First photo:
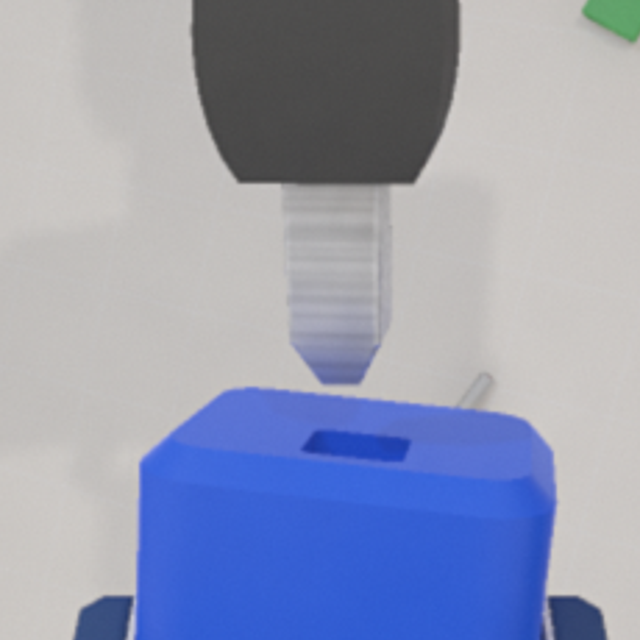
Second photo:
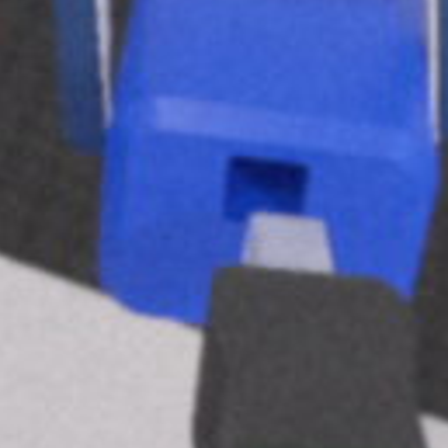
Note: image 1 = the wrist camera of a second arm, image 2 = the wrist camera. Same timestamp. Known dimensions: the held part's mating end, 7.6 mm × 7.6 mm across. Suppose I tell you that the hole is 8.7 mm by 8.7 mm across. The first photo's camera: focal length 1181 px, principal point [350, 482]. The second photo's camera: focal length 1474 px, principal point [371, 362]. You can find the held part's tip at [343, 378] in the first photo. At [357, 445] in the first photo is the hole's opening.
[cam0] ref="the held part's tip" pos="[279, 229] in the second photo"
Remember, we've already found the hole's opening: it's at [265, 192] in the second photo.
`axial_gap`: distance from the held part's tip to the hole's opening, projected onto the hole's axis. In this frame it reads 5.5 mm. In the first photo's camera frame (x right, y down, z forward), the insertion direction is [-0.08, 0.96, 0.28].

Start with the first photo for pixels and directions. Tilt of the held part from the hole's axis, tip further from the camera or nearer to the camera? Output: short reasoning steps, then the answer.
If it were straight, the held part would be seen about 79° from end-on
It's seen about 70° from end-on
Its rear end leans 79 - 70 = 9° nearer to the camera, so its tip points further from the camera
=> further
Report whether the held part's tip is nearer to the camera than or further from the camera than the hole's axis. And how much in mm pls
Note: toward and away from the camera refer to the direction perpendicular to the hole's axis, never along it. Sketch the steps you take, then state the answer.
The first photo: tip at [343, 378], hole at [357, 445]
The second photo: tip at [279, 229], hole at [265, 192]
Let g be the gap along the axis, d the offset away from the first photo's camera, and s the offset to the right in the first photo
s ≈ -1.7 mm
In the first photo it looks 5.5 mm out along the axis: 0.97 g + 0.25 d = 5.5
In the second photo it looks 3.7 mm out along the axis: 0.59 g + 0.81 d + 0.05 s = 3.7
Solving: g = 5.5 mm, d = 0.7 mm
=> further, 0.7 mm
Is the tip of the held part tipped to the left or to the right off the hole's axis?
right
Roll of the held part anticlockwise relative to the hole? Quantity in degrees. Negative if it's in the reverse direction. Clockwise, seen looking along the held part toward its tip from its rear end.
-1
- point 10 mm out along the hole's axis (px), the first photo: [366, 328]
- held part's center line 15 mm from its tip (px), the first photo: [338, 199]
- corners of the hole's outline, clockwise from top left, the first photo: [316, 428], [412, 438], [402, 463], [298, 452]
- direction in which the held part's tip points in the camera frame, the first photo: [0.02, 0.91, 0.42]
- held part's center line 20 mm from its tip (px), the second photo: [293, 333]
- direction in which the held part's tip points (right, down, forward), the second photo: [-0.12, -0.56, 0.82]
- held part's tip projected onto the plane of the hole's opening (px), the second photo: [280, 198]
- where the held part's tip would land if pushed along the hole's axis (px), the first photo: [338, 441]
